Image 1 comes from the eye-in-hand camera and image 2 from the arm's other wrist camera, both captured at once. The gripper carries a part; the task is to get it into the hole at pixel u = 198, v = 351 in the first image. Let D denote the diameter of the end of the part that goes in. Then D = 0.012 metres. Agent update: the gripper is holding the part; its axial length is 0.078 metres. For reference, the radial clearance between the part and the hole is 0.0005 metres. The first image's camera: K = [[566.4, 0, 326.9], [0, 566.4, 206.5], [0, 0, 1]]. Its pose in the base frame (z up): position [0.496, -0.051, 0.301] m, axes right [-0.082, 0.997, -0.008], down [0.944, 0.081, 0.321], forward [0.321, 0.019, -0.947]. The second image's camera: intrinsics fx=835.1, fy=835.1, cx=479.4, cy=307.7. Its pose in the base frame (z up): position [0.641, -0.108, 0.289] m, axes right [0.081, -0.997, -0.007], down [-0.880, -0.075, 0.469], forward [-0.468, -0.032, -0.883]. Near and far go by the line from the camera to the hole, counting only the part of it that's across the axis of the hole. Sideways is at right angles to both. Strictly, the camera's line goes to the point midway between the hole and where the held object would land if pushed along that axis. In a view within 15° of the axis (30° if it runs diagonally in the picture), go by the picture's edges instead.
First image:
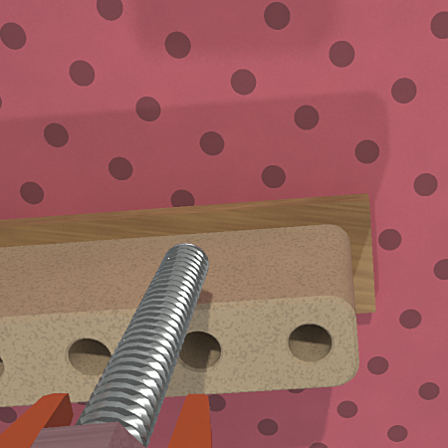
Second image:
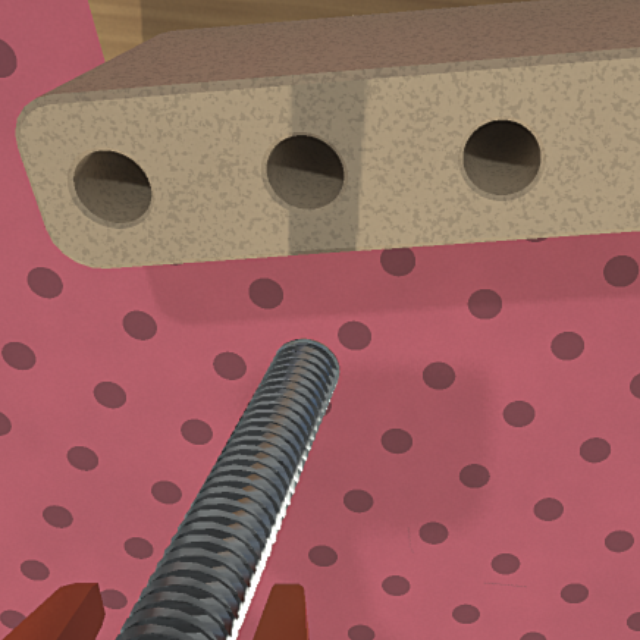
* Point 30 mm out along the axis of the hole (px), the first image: [171, 420]
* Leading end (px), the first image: [187, 262]
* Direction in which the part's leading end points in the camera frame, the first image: [-0.04, -0.36, 0.93]
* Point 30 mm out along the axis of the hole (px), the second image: [261, 247]
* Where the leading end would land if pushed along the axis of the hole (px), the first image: [194, 250]
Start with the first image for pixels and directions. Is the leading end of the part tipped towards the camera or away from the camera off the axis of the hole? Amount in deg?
Towards, 1°
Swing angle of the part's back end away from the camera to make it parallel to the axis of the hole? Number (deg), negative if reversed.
-1
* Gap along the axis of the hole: 8 mm
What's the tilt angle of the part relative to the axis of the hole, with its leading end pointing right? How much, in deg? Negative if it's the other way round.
-3
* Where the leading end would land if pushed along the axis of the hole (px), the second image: [316, 343]
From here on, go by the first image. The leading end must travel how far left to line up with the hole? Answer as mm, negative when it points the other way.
-13
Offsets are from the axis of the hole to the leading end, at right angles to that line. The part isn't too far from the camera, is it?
No, it isn't.
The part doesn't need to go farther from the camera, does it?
Yes, it does.
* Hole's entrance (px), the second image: [304, 174]
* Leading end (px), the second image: [307, 366]
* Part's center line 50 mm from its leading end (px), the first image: [133, 386]
